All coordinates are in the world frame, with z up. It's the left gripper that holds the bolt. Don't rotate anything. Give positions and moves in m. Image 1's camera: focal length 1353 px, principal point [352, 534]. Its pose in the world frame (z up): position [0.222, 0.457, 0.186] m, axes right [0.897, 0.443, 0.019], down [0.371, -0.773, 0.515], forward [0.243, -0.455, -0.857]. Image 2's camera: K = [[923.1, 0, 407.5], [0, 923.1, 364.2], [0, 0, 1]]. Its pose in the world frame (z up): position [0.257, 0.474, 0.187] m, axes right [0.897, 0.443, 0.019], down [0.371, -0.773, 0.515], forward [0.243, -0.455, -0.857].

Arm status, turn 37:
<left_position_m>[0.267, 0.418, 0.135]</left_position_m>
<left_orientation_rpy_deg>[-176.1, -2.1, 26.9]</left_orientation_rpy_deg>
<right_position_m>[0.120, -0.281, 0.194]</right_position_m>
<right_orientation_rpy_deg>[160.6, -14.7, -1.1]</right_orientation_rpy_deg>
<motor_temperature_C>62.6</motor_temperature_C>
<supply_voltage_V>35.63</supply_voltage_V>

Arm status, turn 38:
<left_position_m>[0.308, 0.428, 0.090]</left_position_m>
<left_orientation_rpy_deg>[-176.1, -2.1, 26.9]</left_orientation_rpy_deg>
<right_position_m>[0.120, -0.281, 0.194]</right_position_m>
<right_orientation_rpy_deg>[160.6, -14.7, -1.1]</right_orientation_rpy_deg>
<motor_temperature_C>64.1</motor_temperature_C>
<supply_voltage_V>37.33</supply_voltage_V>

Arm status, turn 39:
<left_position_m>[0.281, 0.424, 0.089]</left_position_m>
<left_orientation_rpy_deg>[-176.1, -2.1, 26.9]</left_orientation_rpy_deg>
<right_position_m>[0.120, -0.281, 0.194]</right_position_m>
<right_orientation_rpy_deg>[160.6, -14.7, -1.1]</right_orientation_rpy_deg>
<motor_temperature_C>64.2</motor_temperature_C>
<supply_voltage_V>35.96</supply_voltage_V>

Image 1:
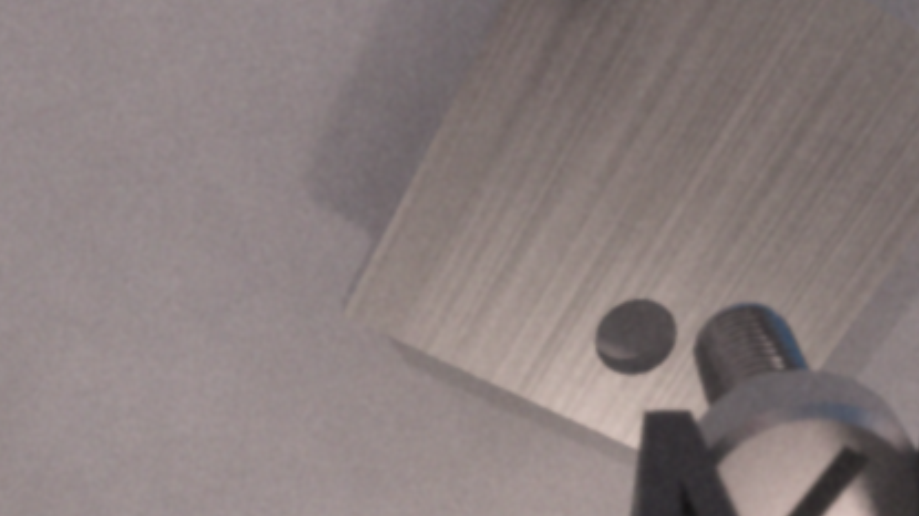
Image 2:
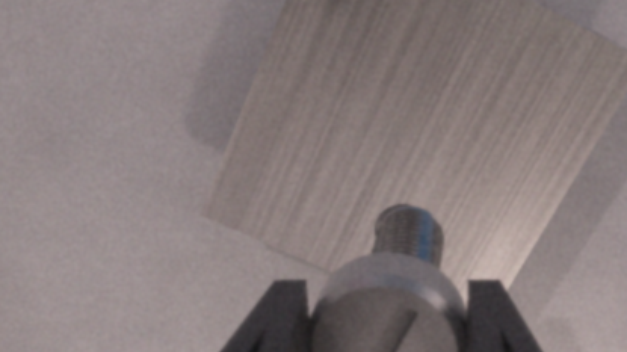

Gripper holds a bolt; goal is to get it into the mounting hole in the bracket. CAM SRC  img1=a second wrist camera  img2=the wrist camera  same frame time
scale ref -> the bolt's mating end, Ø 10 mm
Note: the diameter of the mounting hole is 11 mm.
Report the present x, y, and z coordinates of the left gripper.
[0.281, 0.424, 0.089]
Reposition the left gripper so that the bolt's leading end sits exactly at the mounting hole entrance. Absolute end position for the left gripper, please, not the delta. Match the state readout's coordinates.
[0.288, 0.409, 0.048]
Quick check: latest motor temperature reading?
64.2 C
